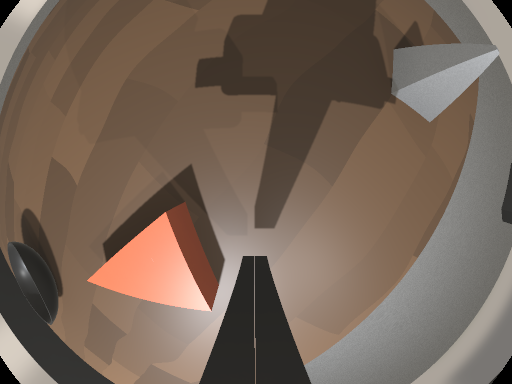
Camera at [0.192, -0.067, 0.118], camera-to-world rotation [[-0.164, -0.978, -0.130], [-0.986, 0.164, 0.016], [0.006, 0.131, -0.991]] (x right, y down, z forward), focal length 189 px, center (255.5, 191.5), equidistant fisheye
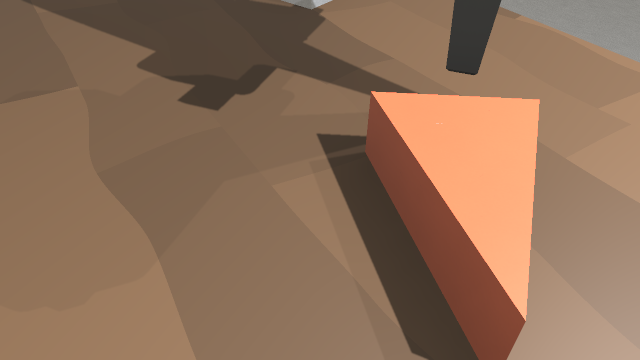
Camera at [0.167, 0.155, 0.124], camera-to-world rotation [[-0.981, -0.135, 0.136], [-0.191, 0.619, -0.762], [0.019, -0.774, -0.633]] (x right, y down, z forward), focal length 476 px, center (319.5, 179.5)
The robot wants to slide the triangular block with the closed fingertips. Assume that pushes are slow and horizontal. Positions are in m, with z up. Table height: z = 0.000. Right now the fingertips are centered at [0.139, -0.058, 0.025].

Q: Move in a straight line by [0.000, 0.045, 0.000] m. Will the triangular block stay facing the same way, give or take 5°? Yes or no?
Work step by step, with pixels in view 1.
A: The push goes from [254, 265] to [181, 271].
In view 1, it goes mostly left.
The center of mass is at [153, 264]. Projected to the push's height, it's at [146, 271].
The push's line passes through the center of mass.
Pushing left, through the center of mass, slides it with almost no turn.
Answer: Yes
